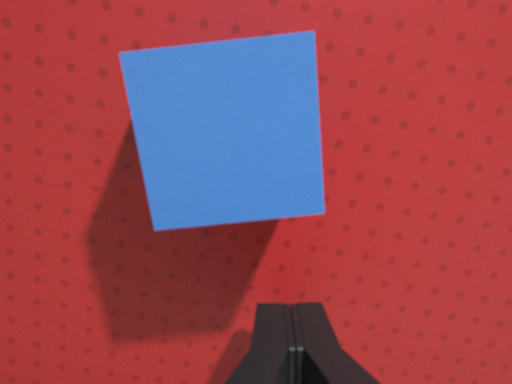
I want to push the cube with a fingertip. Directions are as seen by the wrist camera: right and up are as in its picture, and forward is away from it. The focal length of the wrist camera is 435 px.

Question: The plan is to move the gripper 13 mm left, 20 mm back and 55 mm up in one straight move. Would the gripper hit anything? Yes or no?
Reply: Yes
